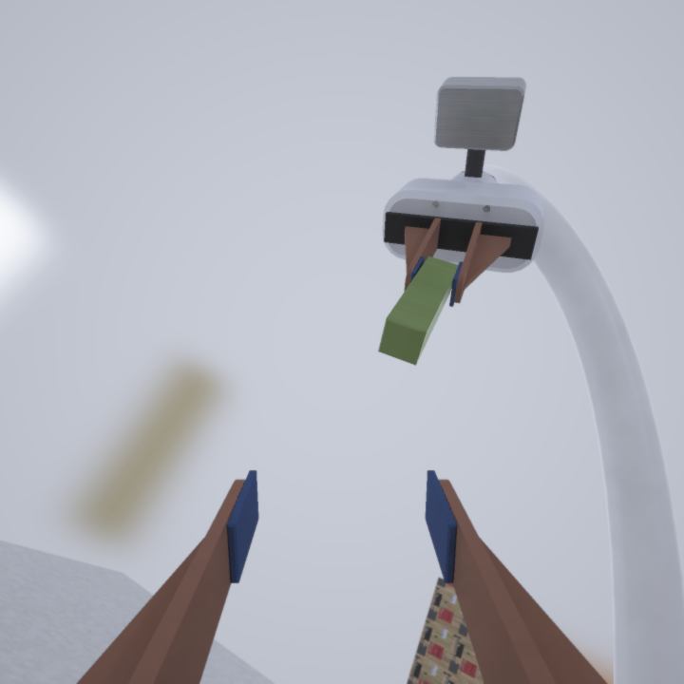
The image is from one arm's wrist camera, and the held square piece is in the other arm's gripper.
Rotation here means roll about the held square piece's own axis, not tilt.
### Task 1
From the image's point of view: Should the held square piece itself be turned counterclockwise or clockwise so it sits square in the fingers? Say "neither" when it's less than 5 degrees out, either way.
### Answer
counterclockwise
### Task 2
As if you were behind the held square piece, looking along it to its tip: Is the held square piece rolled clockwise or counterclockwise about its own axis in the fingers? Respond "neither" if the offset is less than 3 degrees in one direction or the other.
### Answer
counterclockwise
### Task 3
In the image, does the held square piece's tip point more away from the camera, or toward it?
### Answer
toward
